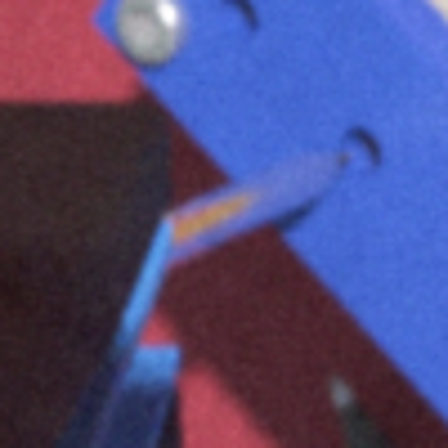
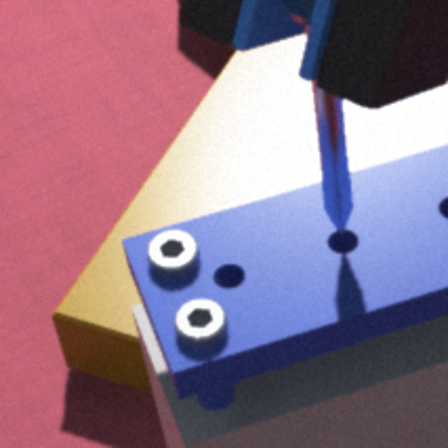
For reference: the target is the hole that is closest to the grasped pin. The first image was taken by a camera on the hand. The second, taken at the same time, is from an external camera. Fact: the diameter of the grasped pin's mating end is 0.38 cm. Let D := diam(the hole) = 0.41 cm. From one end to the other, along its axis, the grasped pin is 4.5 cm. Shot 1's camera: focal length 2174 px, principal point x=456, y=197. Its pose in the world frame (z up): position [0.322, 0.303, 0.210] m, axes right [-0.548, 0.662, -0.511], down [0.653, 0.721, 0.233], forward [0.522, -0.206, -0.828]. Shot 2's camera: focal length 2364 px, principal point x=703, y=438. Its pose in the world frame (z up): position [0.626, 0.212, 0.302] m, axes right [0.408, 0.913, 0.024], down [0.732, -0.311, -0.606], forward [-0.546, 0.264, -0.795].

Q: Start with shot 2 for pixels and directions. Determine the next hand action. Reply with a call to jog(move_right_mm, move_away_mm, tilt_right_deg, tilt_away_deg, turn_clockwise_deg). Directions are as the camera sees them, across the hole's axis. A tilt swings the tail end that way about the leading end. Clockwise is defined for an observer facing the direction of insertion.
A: jog(0.1, -0.1, -1, 0, 0)
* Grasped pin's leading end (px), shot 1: x=348, y=156
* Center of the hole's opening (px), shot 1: x=360, y=152
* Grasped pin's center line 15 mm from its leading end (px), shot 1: x=231, y=211
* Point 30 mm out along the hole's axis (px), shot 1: x=111, y=264
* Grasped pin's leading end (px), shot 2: x=341, y=233
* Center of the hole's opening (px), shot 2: x=343, y=241
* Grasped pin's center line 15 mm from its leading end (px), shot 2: x=333, y=160
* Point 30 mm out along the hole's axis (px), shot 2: x=324, y=88
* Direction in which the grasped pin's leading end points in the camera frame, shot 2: [-0.07, 0.55, 0.84]
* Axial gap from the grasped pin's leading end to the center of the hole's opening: 2 mm
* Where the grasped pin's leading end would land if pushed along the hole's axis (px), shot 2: x=342, y=241
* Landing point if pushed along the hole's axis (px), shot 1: x=360, y=150
